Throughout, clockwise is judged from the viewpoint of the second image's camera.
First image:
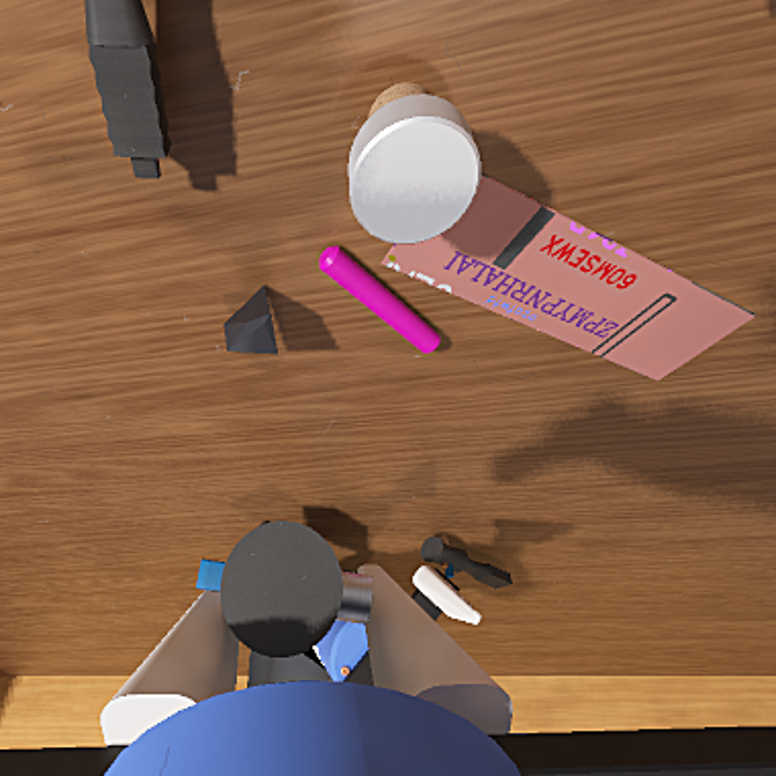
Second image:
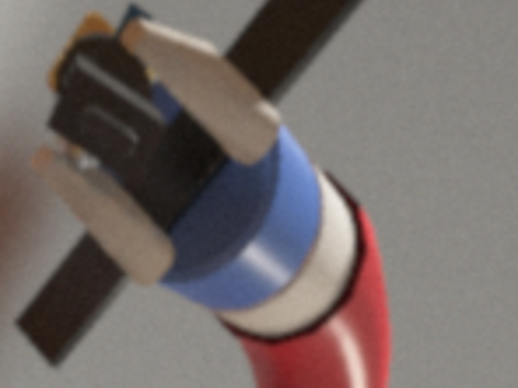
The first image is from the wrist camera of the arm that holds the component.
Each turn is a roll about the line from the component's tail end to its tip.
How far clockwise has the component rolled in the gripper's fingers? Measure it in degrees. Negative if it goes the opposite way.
-11
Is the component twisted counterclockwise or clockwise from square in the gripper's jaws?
Counterclockwise
